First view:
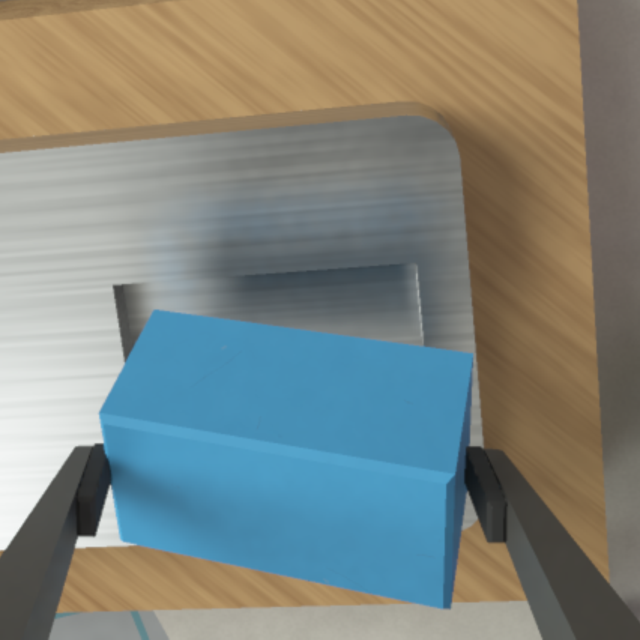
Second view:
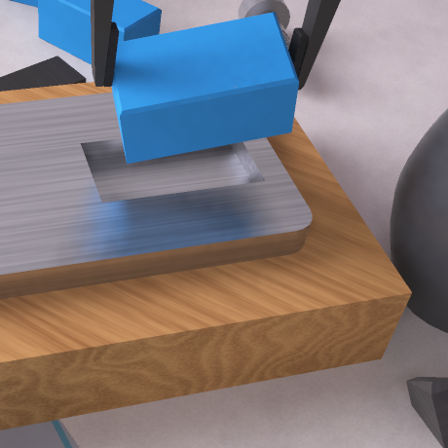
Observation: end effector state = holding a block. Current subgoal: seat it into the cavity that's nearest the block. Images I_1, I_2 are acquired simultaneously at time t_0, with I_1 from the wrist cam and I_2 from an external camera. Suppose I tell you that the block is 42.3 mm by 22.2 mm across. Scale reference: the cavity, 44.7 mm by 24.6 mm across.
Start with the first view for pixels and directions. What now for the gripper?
Tilt the block's back end 10° right and 16° toward the camera, pivoting on its leading end. Roll it 6° counterclockwise, as seen from its back end. Move the block 6.2 mm left and 1.9 mm away from the camera. Then push it straight in.
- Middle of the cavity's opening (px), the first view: (270,351)
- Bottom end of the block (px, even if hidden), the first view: (311,390)
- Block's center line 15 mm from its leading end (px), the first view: (284,473)
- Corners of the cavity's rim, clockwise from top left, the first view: (112,284), (416,262), (430,419), (135,434)
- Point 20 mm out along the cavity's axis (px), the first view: (261,419)
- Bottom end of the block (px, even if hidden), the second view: (199,115)
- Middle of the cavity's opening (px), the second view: (171,161)
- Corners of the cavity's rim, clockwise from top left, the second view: (80,143), (233,125), (265,181), (102,202)
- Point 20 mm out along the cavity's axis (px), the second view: (179,101)
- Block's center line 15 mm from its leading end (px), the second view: (199,78)
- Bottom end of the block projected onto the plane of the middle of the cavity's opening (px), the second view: (193,157)
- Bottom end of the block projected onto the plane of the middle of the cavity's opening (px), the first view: (313,344)

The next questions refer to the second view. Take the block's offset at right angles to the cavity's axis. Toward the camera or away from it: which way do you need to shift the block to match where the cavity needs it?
Toward

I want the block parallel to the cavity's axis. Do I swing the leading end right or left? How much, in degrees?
Left, 6°

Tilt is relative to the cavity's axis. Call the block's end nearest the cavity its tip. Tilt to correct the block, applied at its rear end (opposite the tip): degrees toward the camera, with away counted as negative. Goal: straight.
-18°
